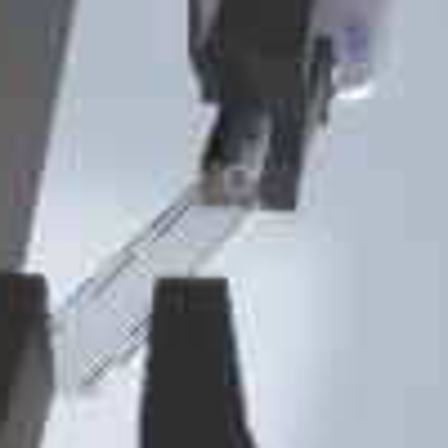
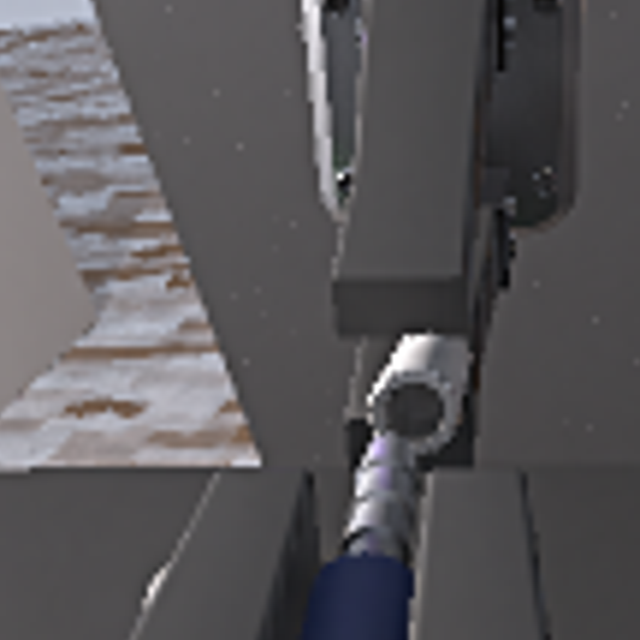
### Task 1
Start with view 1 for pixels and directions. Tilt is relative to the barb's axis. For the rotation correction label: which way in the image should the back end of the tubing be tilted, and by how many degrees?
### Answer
Right, 16°
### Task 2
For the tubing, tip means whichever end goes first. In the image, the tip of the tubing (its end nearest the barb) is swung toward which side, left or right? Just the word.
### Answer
right
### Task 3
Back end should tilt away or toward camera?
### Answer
toward
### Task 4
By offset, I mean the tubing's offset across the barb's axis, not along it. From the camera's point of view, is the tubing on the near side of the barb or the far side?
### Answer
The near side.
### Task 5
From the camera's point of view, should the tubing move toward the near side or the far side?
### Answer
Toward the far side.
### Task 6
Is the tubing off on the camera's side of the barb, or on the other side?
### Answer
the camera's side
